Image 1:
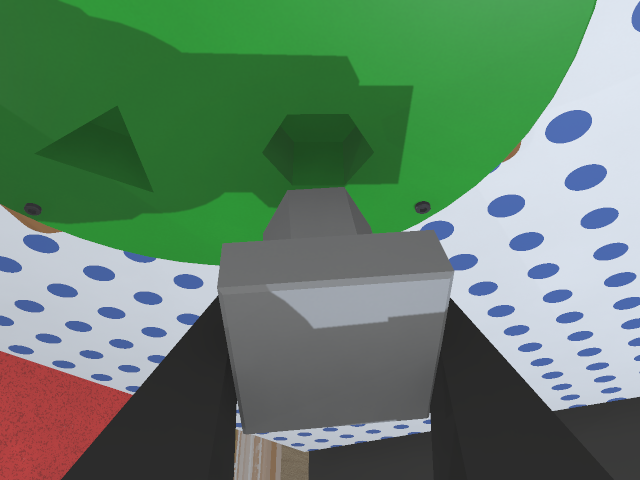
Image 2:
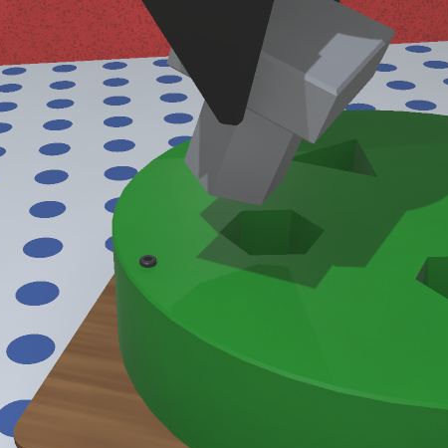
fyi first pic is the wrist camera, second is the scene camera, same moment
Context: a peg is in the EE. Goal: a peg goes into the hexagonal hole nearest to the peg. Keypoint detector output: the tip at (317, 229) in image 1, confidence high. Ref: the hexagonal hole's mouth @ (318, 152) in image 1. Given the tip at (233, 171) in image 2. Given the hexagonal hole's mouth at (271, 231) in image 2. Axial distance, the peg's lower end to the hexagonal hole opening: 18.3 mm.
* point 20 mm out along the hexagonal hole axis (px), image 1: (318, 204)
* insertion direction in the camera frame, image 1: [0.00, -0.83, 0.56]
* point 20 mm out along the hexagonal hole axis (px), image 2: (275, 175)
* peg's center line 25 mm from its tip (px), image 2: (259, 107)
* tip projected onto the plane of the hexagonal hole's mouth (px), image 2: (231, 221)
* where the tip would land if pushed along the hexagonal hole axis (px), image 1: (317, 184)
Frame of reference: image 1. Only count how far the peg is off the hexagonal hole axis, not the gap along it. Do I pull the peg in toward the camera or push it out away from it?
Pull it in toward the camera, 14.3 mm.
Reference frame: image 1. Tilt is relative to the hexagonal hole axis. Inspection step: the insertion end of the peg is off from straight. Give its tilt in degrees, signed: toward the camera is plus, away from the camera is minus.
-20°
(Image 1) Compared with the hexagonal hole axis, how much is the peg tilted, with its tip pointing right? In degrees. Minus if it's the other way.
-5
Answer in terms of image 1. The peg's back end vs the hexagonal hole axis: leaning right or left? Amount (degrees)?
5° right
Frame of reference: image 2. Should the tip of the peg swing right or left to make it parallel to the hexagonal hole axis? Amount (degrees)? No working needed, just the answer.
16° right
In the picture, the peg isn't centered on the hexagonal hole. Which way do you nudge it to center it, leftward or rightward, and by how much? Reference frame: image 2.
Rightward, 13.0 mm
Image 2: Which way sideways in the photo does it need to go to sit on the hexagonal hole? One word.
right
